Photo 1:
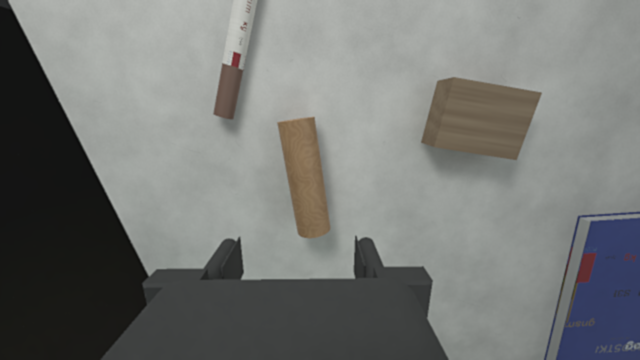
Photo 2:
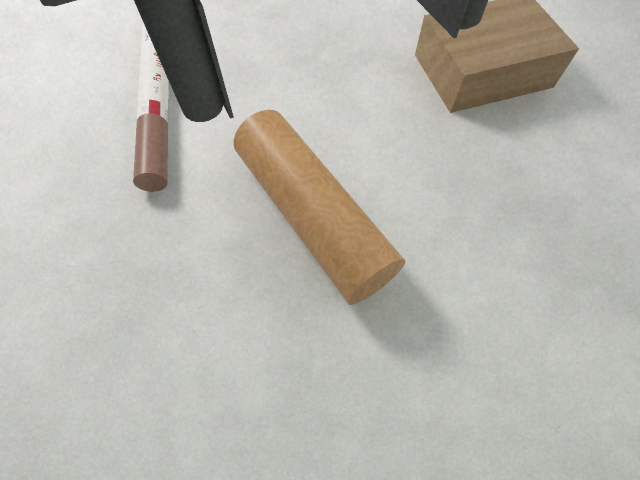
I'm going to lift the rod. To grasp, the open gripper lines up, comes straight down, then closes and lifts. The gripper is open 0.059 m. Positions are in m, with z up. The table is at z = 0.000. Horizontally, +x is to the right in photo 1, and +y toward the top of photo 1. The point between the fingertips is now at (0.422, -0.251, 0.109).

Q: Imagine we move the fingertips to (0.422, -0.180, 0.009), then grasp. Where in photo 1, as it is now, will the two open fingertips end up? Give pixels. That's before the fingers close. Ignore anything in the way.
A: (268, 112) and (339, 111)

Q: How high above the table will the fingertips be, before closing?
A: 0.009 m

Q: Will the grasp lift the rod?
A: Yes.

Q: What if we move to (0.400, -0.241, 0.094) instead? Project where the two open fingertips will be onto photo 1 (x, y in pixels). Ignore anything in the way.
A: (208, 224) and (312, 223)

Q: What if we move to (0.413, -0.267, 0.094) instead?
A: (236, 263) and (334, 262)
